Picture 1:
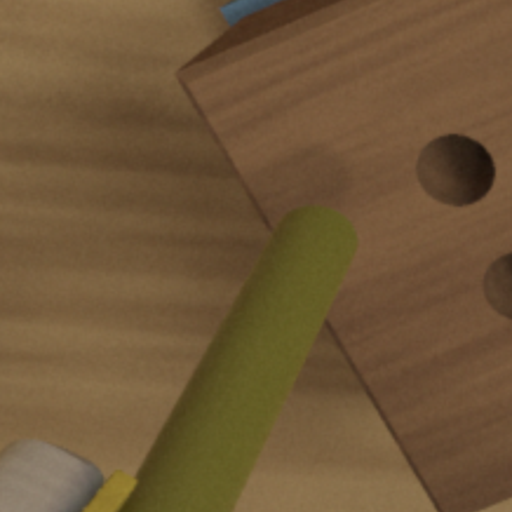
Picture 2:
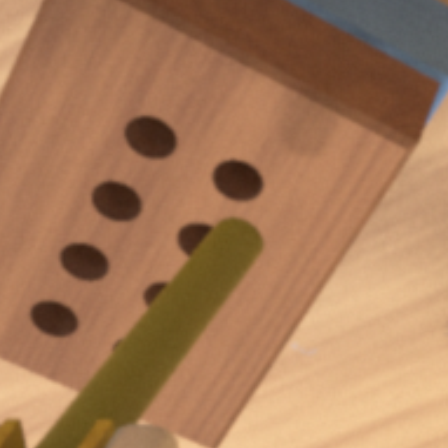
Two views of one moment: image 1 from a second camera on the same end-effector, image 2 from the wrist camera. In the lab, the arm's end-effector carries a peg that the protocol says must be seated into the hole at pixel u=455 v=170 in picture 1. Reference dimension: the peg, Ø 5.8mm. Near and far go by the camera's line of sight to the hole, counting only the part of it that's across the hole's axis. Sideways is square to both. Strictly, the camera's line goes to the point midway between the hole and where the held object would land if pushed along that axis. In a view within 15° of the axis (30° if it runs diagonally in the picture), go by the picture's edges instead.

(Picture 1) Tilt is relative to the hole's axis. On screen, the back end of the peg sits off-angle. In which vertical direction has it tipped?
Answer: Down

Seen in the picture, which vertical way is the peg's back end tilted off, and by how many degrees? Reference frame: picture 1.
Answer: Down, 6°

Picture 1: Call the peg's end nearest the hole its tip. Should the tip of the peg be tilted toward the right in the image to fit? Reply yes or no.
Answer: yes

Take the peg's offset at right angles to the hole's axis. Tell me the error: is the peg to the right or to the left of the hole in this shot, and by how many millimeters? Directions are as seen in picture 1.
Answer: To the left, 5.9 millimeters

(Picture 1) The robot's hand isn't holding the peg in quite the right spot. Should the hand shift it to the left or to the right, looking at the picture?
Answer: It should shift it to the right.

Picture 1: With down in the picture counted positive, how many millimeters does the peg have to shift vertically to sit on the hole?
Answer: 0.9 mm

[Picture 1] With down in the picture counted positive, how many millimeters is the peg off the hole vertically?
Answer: -0.9 mm

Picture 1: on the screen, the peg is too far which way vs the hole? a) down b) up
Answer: b
